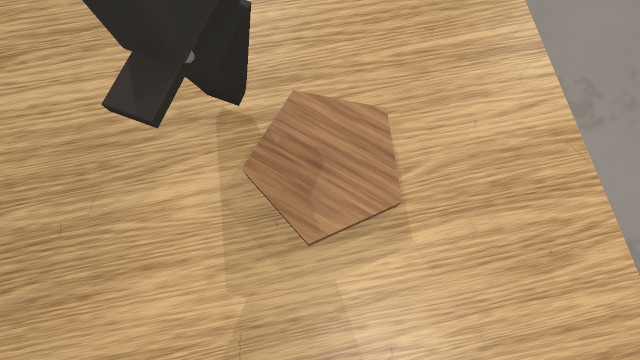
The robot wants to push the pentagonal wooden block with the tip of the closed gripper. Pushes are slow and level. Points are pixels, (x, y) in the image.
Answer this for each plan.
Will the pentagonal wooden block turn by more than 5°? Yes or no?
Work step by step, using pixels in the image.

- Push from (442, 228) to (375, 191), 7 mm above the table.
Center of mass: (326, 164)
The line of the push goes through the center of mass.
That leaves almost no lever to turn it.
Answer: No
